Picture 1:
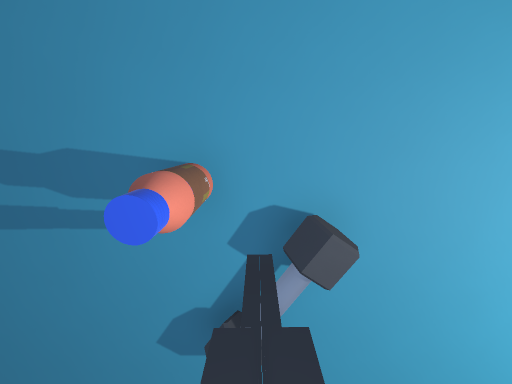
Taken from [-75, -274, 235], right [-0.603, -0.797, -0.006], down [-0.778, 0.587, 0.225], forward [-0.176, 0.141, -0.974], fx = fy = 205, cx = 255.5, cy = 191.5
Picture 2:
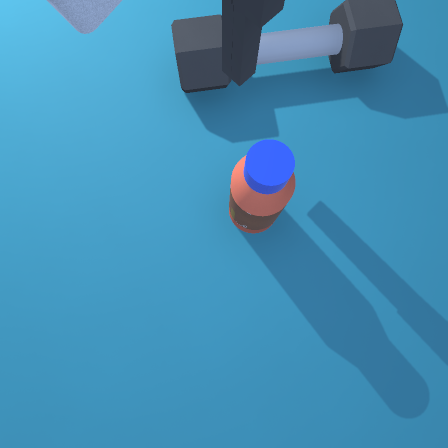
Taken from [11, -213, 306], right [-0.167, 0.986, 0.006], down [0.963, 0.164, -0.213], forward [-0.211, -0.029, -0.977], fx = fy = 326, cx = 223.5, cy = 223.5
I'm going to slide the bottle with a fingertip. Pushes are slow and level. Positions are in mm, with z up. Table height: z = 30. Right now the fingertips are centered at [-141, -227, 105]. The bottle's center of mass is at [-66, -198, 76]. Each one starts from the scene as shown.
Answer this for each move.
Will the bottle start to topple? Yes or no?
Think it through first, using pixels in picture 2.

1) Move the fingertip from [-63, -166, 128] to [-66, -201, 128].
Center of mass: [258, 193]
Path: [323, 178] to [264, 165]
The push is 98 mm up, and the edge of the base is 21 mm past the center of mass.
Tipping takes table friction over about 0.2, and most tables have more.
Answer: Yes

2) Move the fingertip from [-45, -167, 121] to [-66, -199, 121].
Center of mass: [258, 193]
Path: [314, 212] to [265, 169]
The push is 91 mm up, and the edge of the base is 21 mm past the center of mass.
Tipping takes table friction over about 0.2, and most tables have more.
Answer: Yes
